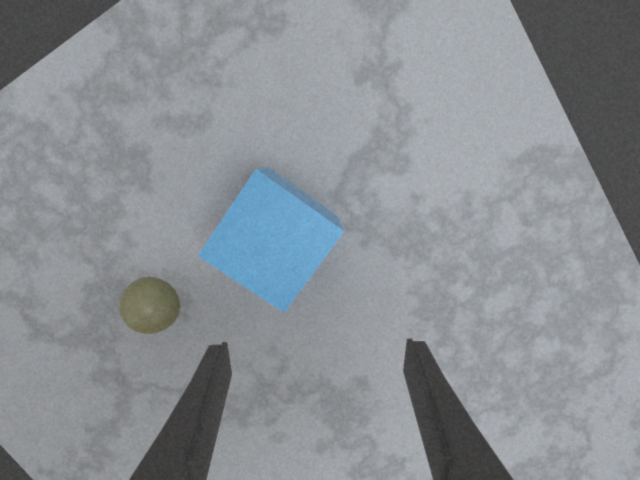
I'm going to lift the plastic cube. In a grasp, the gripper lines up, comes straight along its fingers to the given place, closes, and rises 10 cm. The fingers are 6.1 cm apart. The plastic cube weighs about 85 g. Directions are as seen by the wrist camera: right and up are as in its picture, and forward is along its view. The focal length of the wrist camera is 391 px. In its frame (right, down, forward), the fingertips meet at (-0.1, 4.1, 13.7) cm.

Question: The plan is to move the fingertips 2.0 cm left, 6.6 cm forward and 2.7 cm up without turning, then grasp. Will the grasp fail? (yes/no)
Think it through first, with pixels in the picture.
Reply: Open fingertips: (220, 266) and (337, 265)
Their height above the table: 1.4 cm
Way in: clear.
The fingers overlap it by 3.3 cm from their tips.
They meet a corner or a slope.
That's too steep for friction to hold.
Answer: yes

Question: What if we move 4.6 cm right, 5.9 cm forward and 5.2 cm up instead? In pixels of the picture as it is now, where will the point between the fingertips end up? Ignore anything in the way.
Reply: (410, 216)

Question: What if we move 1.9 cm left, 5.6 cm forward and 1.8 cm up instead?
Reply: (278, 285)

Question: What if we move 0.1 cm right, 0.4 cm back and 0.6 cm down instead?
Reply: (321, 376)

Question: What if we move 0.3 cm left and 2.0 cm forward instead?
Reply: (310, 341)
